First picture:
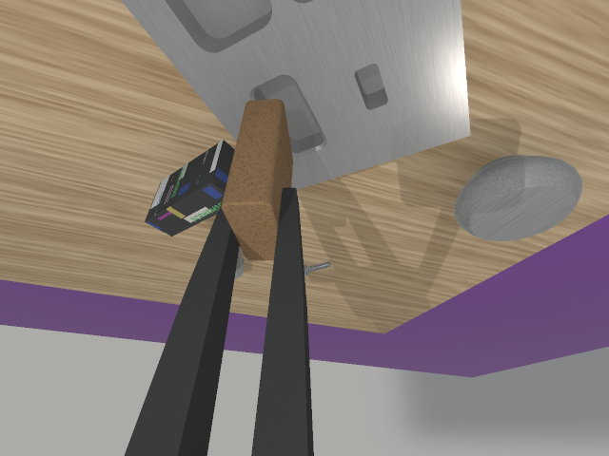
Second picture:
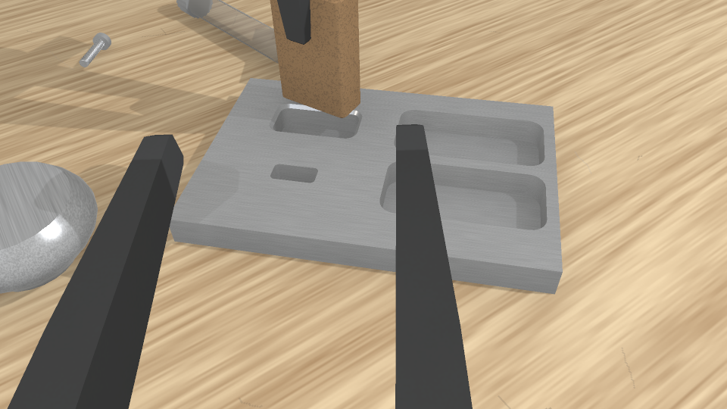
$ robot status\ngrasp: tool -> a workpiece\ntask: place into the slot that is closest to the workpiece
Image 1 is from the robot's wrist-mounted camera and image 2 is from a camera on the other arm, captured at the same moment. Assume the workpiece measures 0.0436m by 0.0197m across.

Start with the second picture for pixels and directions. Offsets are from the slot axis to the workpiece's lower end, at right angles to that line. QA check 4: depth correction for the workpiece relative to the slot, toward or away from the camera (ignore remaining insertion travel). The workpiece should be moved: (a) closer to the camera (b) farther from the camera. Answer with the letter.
a
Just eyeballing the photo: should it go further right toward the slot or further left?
It should go further left.
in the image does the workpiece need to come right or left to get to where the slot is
left
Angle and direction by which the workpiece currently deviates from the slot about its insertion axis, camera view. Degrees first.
21° clockwise
